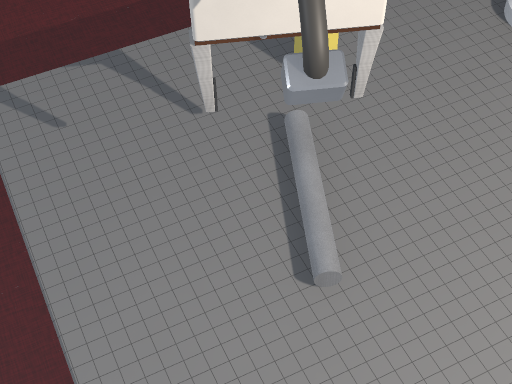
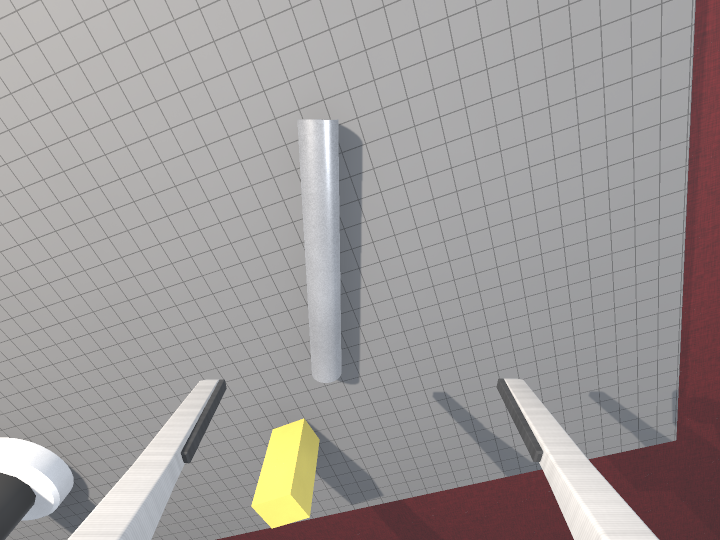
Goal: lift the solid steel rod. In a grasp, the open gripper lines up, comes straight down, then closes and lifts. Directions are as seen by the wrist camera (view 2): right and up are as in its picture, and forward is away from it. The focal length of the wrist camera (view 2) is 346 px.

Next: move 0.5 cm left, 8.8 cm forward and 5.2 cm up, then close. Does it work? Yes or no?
No

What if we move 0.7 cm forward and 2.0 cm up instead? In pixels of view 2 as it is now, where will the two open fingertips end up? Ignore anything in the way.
[233, 326] and [489, 325]

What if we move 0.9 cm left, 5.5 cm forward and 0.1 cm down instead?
[249, 351] and [438, 350]

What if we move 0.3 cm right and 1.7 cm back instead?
[215, 400] and [527, 399]

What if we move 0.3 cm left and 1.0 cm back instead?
[205, 392] and [498, 391]

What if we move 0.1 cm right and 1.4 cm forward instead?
[242, 372] and [486, 371]

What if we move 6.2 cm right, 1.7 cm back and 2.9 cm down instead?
[400, 490] and [712, 489]

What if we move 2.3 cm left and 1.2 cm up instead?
[165, 351] and [435, 350]
